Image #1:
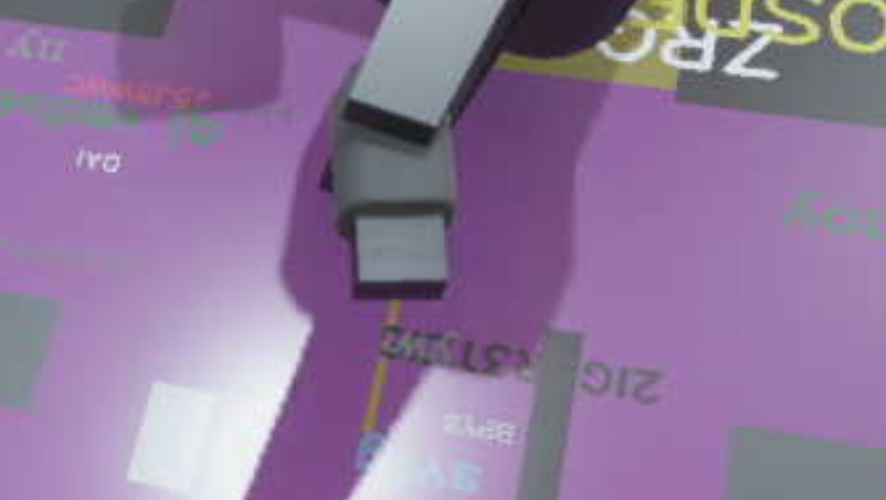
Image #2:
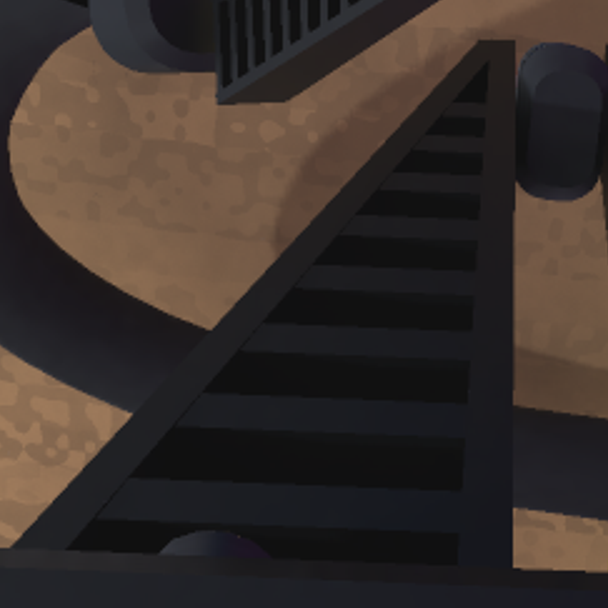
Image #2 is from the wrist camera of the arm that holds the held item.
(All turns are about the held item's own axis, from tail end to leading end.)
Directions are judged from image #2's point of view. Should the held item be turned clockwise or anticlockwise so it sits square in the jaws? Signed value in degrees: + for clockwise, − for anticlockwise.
-4
